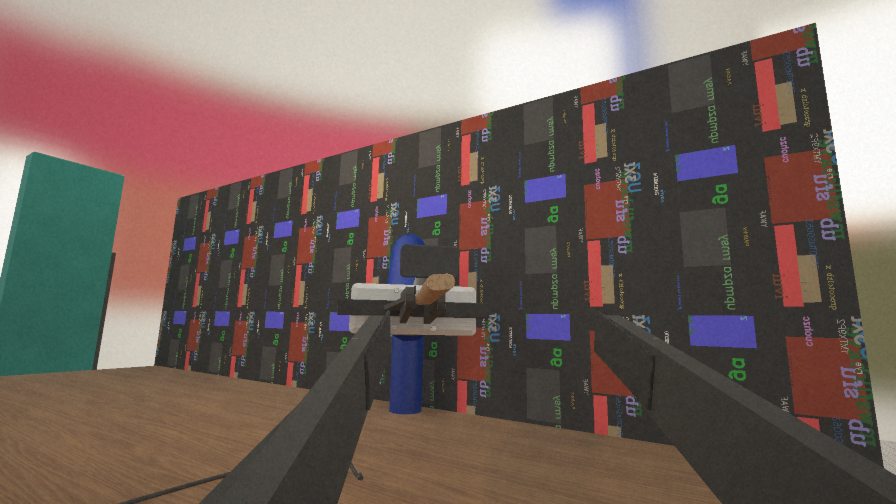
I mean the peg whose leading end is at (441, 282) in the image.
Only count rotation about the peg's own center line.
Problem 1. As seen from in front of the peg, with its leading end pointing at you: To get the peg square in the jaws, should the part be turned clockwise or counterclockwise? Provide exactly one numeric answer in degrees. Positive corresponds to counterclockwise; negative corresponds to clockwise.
-6

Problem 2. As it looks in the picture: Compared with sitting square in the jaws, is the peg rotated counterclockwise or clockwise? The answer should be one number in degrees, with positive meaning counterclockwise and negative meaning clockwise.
6

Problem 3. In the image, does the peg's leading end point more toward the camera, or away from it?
Toward
